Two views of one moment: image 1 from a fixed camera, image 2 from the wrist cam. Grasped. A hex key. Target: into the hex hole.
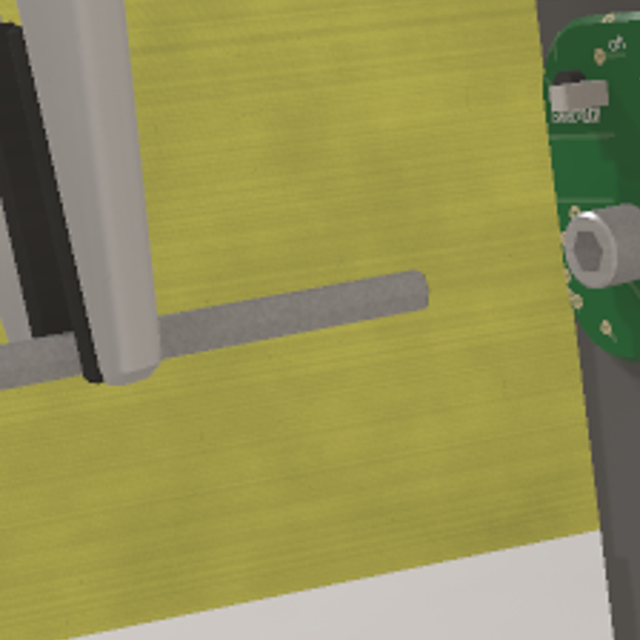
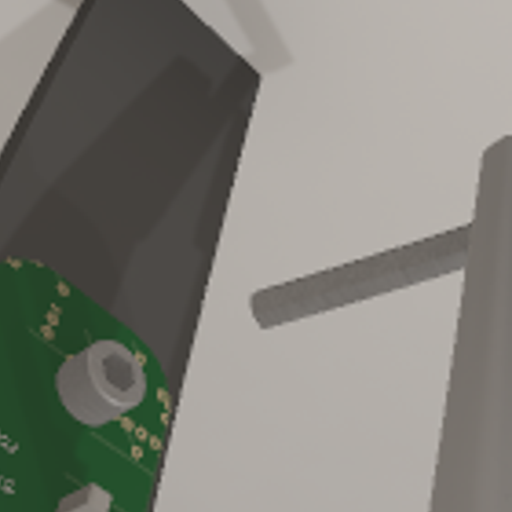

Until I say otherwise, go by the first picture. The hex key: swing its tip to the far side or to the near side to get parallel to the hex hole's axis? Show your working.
If it were straight, the hex key would be seen about 54° from end-on
It's seen about 70° from end-on
Its back end leans 70 - 54 = 16° to the far side, so its tip points to the near side
Answer: far side

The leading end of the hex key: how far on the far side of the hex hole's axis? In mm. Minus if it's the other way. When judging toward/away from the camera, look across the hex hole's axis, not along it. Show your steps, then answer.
The first picture: tip at (422, 288), hex hole at (587, 251)
The second picture: tip at (259, 310), hex hole at (118, 372)
Let g be the gap along the axis, d the offset away from the first picture's camera, and s the offset downward in the first picture
s ≈ 0.1 mm
In the first picture it looks 17.3 mm out along the axis: 0.76 g + 0.65 d = 17.3
In the second picture it looks 2.3 mm across the axis (down is positive): 0.77 d - 0.64 s = 2.3
Solving: g = 20.1 mm, d = 3.1 mm
Answer: 3.1

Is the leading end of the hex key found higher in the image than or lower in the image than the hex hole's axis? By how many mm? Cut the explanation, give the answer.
0.1 mm lower
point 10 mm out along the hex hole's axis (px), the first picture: (517, 267)
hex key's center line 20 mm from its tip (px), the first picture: (230, 324)
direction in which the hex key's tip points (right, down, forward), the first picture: [0.83, -0.17, 0.54]
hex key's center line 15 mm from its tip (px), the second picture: (386, 271)
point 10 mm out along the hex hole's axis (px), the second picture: (174, 337)
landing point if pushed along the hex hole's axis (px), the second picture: (139, 382)
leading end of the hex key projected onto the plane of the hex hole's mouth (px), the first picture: (570, 255)
